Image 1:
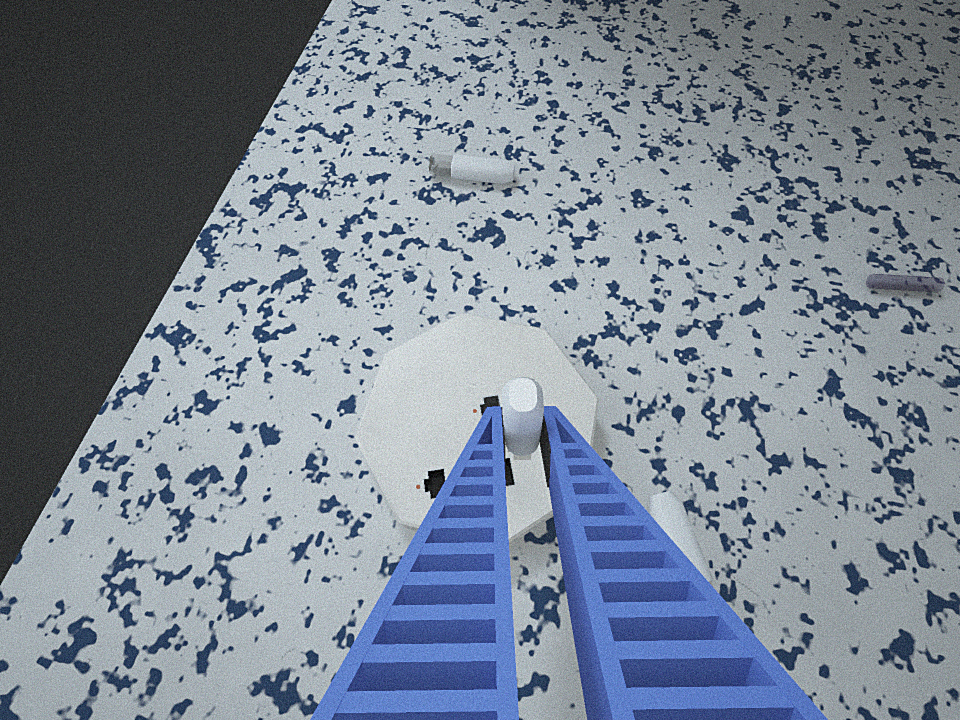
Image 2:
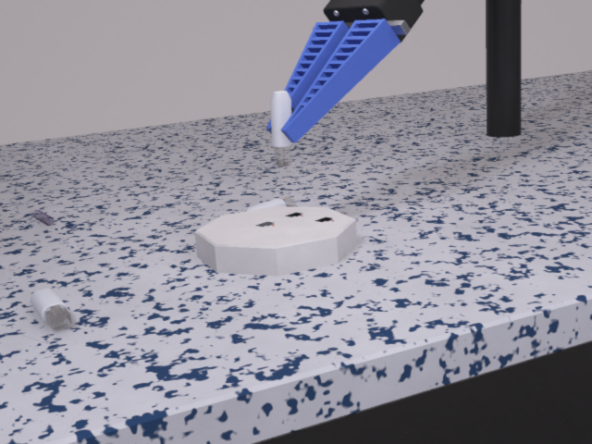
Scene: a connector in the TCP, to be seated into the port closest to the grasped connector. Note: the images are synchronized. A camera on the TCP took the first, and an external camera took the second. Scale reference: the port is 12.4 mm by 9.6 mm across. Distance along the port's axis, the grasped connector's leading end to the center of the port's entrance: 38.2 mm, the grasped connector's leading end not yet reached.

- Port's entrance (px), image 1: [504, 472]
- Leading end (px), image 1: [521, 445]
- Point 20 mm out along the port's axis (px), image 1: [505, 461]
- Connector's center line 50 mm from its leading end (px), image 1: [522, 400]
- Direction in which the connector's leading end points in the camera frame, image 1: [0.06, 0.42, 0.91]
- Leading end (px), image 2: [283, 165]
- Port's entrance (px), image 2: [293, 214]
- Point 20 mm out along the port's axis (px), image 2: [292, 189]
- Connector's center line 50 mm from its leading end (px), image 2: [280, 99]
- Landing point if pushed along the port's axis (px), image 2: [287, 214]
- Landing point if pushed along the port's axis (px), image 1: [517, 467]

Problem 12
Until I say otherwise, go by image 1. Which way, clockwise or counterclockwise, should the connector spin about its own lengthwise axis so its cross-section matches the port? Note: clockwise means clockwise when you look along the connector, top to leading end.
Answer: Counterclockwise

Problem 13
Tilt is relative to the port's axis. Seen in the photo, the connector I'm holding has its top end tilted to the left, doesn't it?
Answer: Yes

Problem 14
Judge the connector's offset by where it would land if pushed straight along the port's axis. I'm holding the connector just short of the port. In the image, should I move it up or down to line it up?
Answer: down

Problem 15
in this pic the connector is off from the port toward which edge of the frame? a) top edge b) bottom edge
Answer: a
